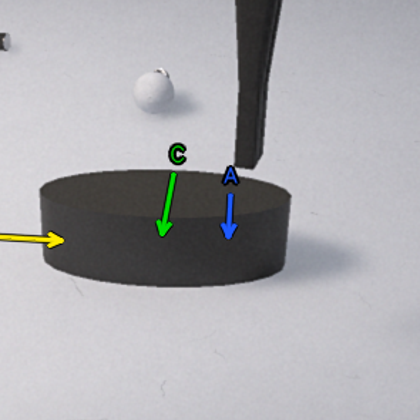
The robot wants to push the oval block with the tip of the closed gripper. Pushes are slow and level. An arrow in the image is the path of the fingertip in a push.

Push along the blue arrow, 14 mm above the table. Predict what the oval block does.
It slides, and turns clockwise by about 25° (seen from above).
